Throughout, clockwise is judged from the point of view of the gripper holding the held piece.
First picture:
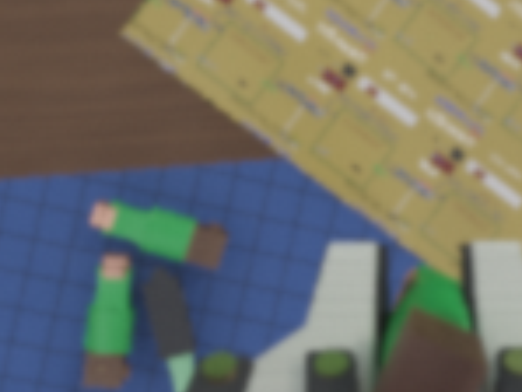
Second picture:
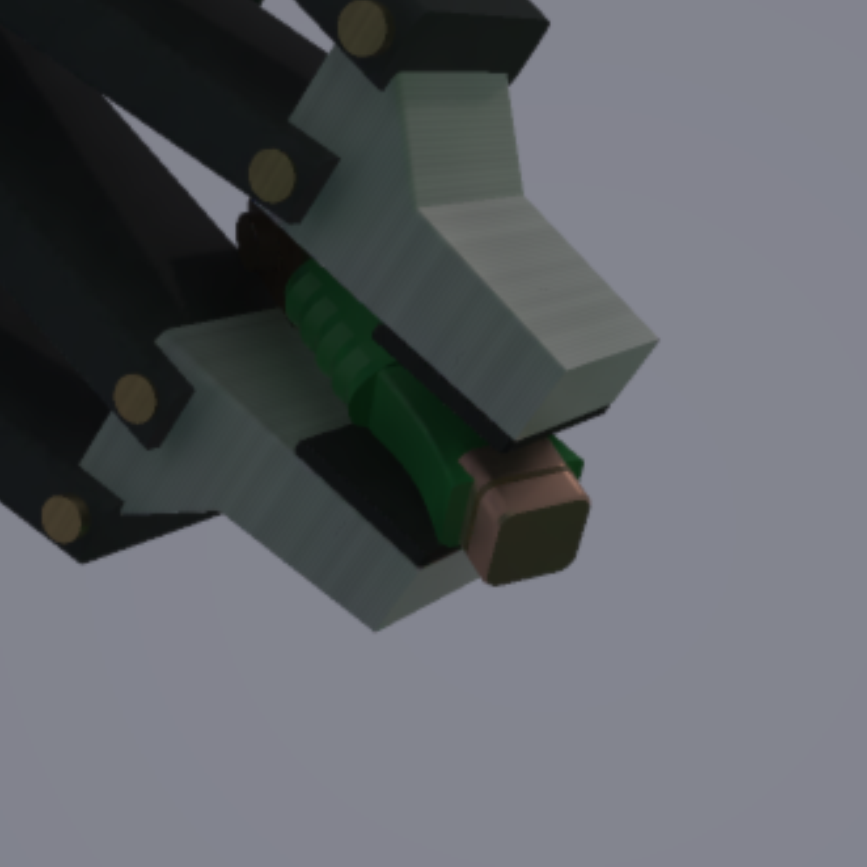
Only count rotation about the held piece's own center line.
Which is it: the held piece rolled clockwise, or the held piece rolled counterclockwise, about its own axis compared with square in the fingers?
Clockwise
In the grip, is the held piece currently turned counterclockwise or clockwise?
Clockwise
